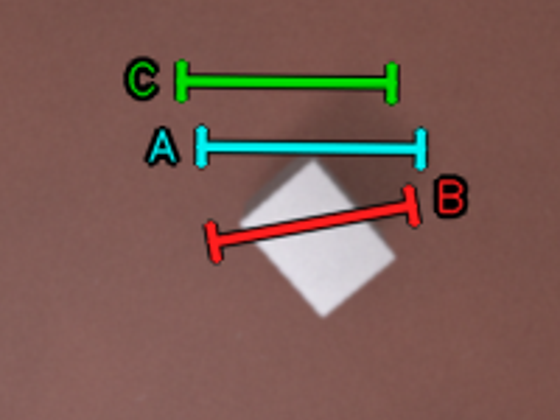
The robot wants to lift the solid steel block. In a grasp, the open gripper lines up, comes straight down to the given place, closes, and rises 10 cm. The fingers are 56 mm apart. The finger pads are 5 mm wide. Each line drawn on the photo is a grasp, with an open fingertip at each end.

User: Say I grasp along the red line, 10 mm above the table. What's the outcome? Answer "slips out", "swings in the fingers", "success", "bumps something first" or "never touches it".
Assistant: success
